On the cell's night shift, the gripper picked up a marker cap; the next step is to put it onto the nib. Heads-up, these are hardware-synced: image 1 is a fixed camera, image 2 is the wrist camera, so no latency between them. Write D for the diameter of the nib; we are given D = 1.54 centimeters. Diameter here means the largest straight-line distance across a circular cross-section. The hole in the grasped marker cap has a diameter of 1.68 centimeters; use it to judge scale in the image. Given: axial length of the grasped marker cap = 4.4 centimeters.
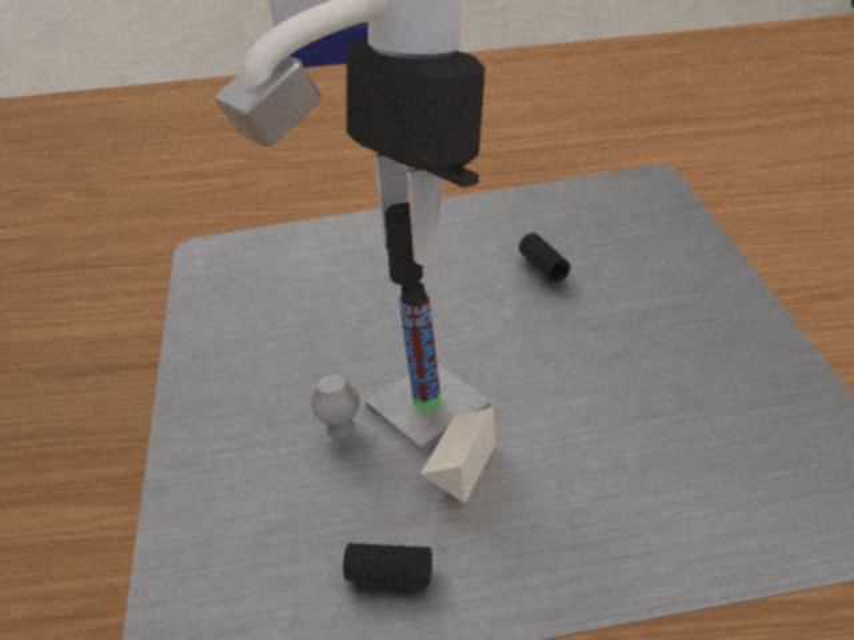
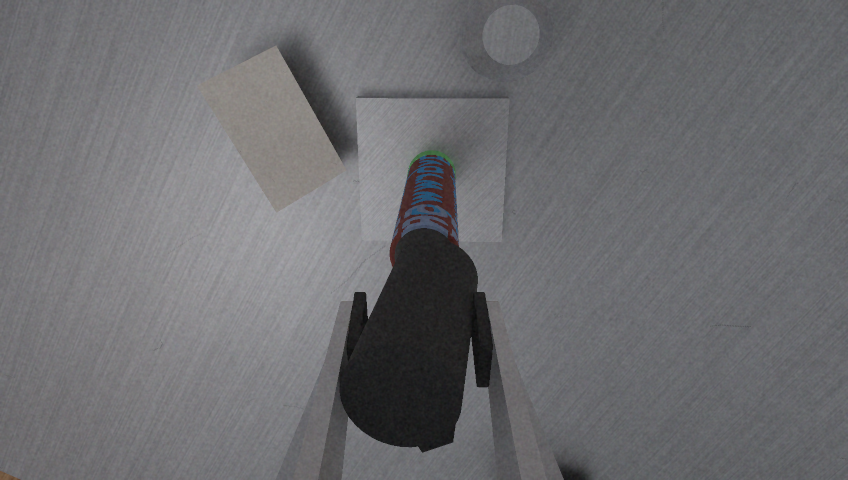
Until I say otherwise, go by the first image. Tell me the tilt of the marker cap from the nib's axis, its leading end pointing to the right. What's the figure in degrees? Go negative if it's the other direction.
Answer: -4
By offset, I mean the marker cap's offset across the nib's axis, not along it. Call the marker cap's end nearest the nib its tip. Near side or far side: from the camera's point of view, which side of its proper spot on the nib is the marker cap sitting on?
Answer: Far side
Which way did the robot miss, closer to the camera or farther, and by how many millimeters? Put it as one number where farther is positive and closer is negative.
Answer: +2 mm
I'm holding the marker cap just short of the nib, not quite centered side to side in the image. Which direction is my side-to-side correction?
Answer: Rightward.
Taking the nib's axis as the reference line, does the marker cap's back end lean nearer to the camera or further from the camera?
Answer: nearer
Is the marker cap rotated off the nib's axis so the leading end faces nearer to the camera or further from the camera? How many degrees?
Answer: further, 5 degrees
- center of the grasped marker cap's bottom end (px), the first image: (406, 275)
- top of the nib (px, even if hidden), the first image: (411, 280)
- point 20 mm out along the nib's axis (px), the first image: (407, 251)
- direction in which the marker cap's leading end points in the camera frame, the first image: [0.03, 0.74, 0.67]
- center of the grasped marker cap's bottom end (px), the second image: (435, 278)
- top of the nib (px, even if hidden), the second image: (422, 277)
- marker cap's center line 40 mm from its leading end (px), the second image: (404, 382)
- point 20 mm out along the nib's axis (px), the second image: (418, 320)
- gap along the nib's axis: 3 mm
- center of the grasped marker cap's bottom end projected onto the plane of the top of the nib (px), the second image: (435, 273)
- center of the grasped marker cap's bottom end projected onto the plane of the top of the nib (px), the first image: (406, 279)
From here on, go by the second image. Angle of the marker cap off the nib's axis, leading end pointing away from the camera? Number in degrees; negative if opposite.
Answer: 0
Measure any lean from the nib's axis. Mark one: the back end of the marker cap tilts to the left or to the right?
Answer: left
